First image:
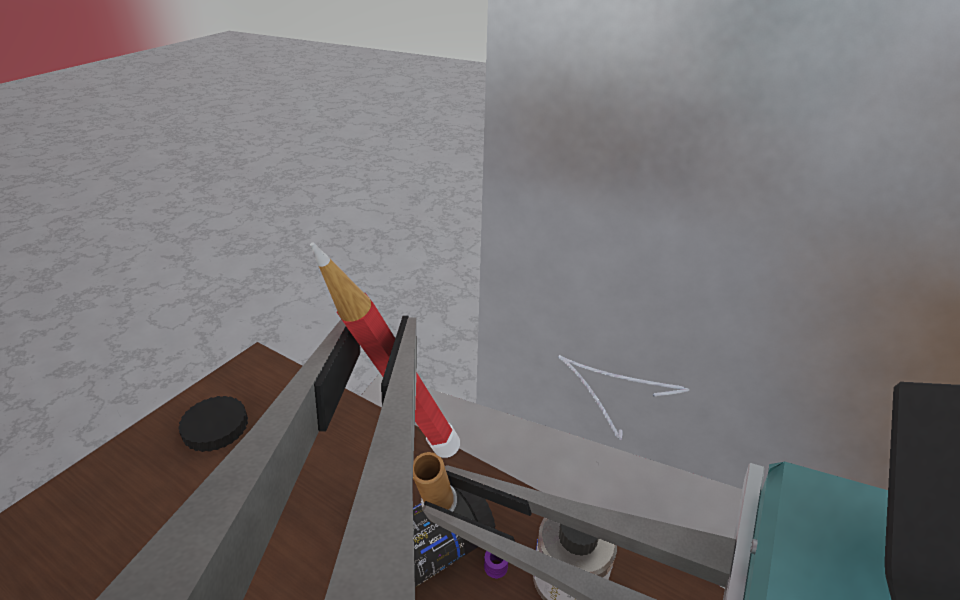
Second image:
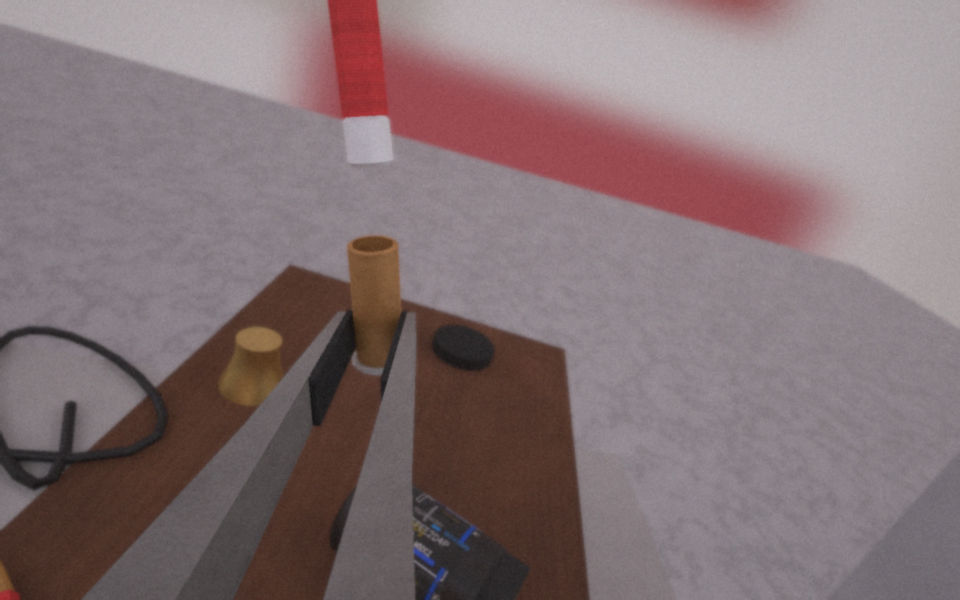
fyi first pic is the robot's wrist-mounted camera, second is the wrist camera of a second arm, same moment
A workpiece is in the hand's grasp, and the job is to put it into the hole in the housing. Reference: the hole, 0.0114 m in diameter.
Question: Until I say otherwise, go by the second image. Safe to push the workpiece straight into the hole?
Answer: Not yet. Swing the workpiece's back end 2.8° to the right and 9.1° nearer to the camera, pivoting on its leading end. Shift the workpiece 0.001 m to the left and 0.012 m further from the camera. Then guide it straight in.
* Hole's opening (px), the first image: (427, 467)
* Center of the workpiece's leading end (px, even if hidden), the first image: (447, 445)
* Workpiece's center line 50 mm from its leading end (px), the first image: (402, 379)
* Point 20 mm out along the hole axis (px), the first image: (419, 446)
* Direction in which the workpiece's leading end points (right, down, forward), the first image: [0.24, 0.62, 0.75]
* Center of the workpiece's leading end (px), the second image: (371, 165)
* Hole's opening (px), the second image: (372, 244)
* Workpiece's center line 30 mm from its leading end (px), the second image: (355, 27)
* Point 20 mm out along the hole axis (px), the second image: (367, 172)
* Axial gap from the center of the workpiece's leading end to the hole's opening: 0.025 m
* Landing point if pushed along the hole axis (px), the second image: (377, 260)
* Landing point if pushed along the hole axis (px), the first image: (454, 471)
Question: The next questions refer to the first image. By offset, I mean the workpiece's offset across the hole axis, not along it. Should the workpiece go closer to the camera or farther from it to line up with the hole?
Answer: Farther
